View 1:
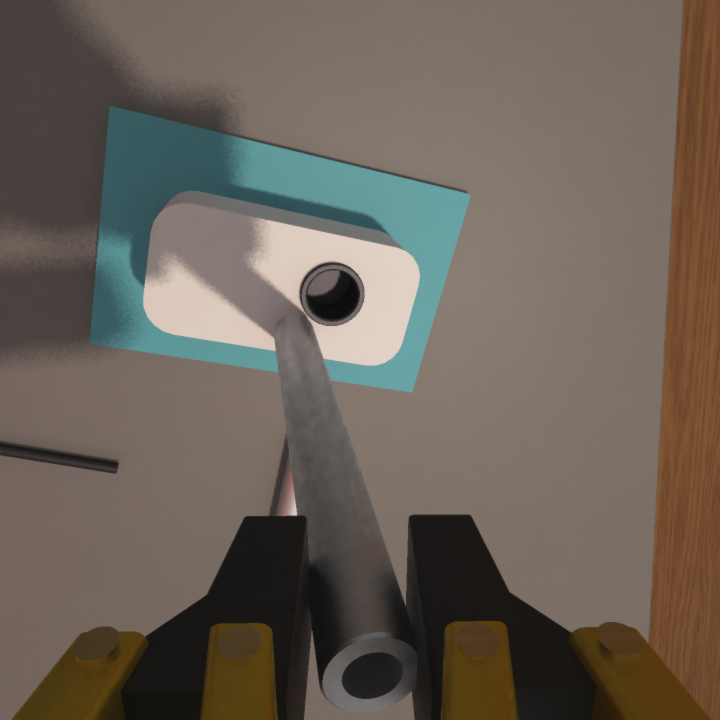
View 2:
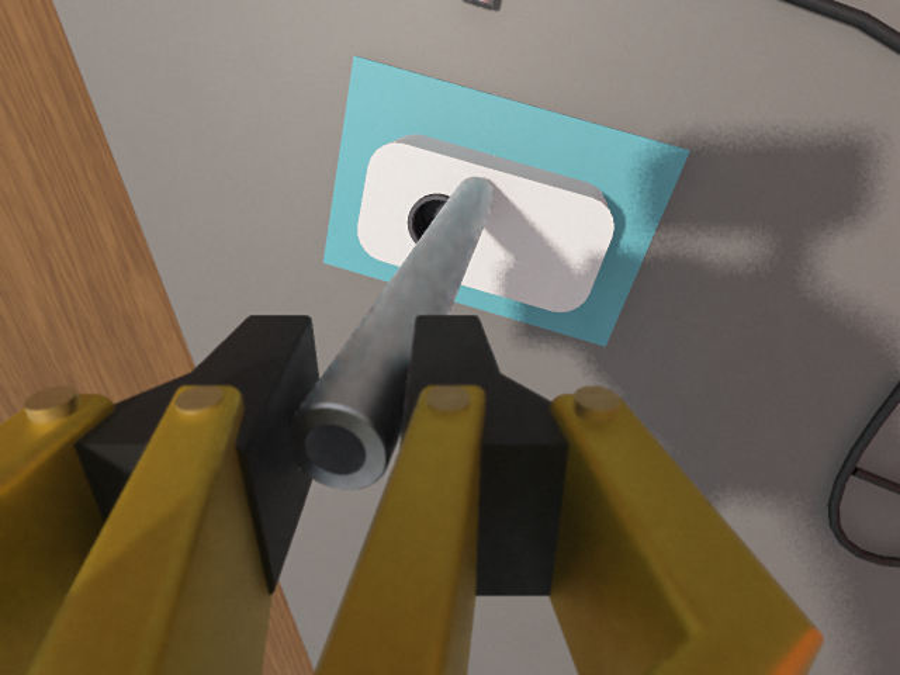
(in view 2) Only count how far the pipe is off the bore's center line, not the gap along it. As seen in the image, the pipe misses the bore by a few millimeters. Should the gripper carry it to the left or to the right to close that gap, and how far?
To the left, 14.2 mm

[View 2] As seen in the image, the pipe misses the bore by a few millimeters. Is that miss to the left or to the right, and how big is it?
To the right, 14.2 mm

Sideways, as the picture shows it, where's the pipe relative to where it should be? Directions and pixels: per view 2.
Too far right

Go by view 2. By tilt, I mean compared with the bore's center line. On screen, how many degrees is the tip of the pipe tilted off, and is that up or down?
1.7°, up

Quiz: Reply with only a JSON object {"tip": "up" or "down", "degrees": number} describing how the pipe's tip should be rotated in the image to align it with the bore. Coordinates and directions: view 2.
{"tip": "down", "degrees": 1.7}

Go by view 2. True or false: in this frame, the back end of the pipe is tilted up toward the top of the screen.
False

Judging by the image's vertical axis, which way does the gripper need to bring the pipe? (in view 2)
Down

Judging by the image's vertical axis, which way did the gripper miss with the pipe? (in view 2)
Up

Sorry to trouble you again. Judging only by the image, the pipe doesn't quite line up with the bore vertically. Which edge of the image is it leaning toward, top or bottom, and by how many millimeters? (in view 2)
Top, 11.5 mm
